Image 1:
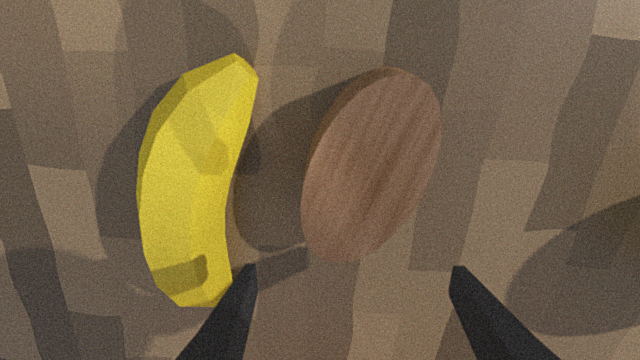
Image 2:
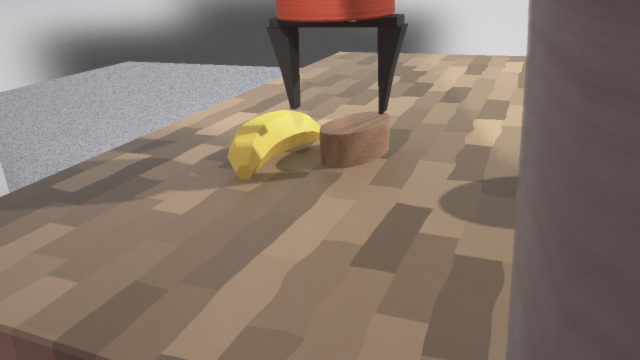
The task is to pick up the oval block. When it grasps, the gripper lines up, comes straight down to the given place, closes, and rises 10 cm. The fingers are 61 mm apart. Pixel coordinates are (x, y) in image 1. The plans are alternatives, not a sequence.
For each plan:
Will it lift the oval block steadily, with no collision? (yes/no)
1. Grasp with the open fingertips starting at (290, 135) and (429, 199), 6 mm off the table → yes
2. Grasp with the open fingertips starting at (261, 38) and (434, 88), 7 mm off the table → no
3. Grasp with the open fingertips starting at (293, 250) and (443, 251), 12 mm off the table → no
